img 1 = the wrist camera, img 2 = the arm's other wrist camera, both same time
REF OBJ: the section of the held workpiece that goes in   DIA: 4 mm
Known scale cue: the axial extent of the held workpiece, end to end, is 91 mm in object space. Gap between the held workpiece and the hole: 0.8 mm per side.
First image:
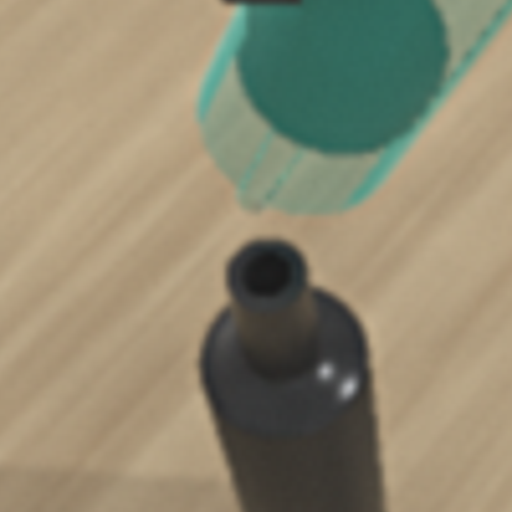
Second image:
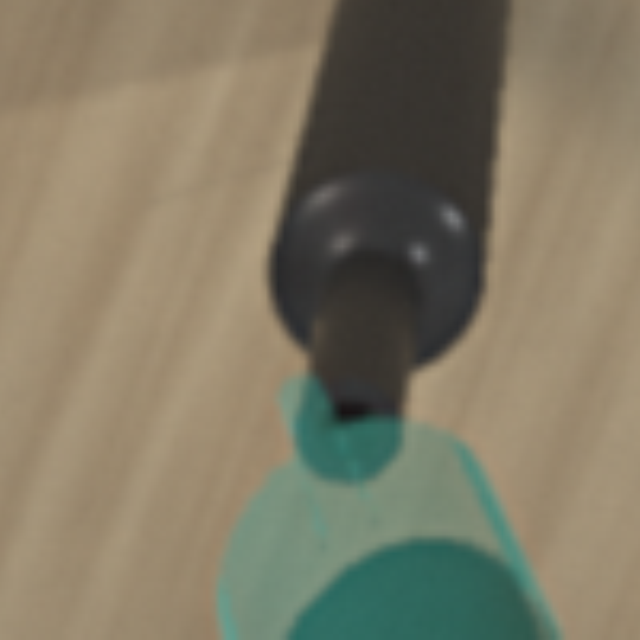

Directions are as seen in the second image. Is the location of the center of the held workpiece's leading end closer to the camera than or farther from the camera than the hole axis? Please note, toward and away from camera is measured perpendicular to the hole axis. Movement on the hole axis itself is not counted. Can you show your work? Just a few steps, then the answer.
The second image: tip at (299, 393), hole at (348, 432)
The first image: tip at (251, 198), hole at (266, 274)
Let g be the gap along the axis, d the offset away from the second image's camera, and s the offset to the right in the second image
s ≈ -4.4 mm
In the second image it looks -2.1 mm out along the axis: 0.57 g + 0.82 d + 0.02 s = -2.1
In the first image it looks 8.2 mm out along the axis: 0.46 g - 0.68 d - 0.58 s = 8.2
Solving: g = 4.3 mm, d = -5.4 mm
Final answer: closer
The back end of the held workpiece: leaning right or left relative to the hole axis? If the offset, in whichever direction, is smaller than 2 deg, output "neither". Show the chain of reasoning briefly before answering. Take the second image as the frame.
Tip at (299, 393)
20 mm back along its center line: (359, 558)
If it were straight, that would be at (260, 574)
The difference has a component of 94.6 px right
At about 14.15 px/mm, that's 94.6 / 14.15 = 6.7 mm
Its back end leans asin(6.7 / 20) = 20° that way, so its tip points left
Final answer: right
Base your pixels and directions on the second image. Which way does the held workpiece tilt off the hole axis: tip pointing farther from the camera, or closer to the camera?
farther
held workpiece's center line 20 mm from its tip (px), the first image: (300, 119)
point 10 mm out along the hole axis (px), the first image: (257, 230)
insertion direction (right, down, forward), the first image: [0.00, 0.53, 0.85]
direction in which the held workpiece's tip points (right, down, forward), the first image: [-0.33, 0.43, 0.84]
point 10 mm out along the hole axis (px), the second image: (333, 516)
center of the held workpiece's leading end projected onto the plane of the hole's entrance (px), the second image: (306, 359)
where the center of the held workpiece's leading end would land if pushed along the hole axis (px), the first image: (255, 217)
